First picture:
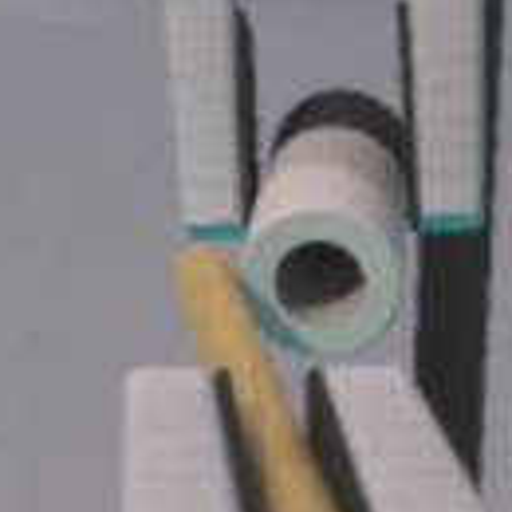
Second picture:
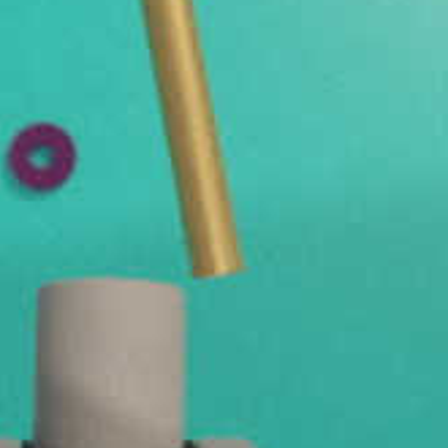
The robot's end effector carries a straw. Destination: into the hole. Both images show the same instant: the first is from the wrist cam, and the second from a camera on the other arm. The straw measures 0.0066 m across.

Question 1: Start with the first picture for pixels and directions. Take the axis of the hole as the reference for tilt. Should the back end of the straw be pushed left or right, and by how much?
Left, 9.9°
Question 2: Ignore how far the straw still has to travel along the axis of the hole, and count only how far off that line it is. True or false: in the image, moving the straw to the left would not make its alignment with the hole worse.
False
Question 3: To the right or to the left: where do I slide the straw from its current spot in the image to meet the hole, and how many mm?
To the right, 13.3 mm
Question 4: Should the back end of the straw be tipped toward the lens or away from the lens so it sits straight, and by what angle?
Away from the lens, 9.3°
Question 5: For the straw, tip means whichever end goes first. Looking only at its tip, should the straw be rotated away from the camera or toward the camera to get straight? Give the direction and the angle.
Toward the camera, 9.3°
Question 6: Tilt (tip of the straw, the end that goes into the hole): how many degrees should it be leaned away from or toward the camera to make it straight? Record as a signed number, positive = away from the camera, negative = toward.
-9.3°
